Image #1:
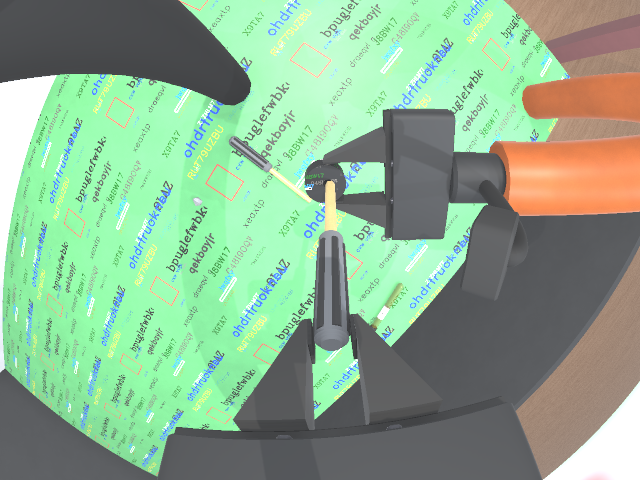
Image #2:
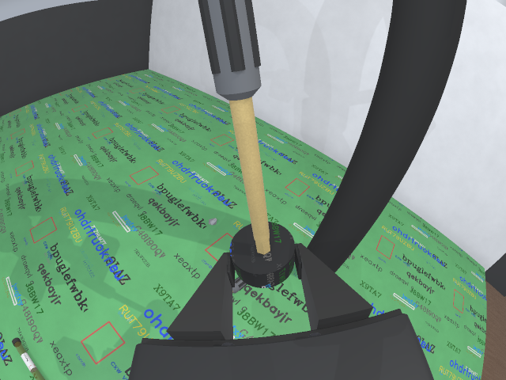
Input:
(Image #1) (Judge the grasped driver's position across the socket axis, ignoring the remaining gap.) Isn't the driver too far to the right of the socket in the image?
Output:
Yes
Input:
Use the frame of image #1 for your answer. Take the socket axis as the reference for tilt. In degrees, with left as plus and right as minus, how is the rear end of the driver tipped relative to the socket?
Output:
+3.8°
